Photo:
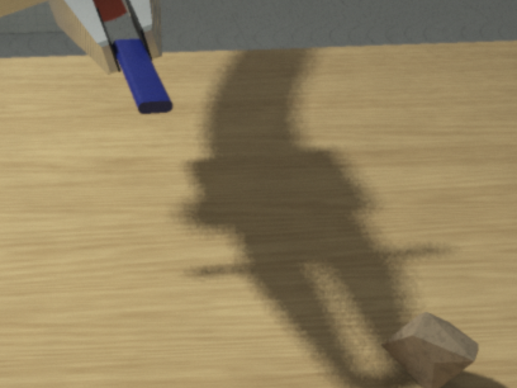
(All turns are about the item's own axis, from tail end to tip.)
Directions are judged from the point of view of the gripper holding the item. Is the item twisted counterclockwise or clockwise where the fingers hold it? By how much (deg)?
Counterclockwise, 17 degrees
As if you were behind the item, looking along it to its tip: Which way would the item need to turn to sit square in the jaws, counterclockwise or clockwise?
Clockwise
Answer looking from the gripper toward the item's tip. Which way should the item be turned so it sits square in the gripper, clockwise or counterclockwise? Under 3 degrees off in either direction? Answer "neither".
Clockwise
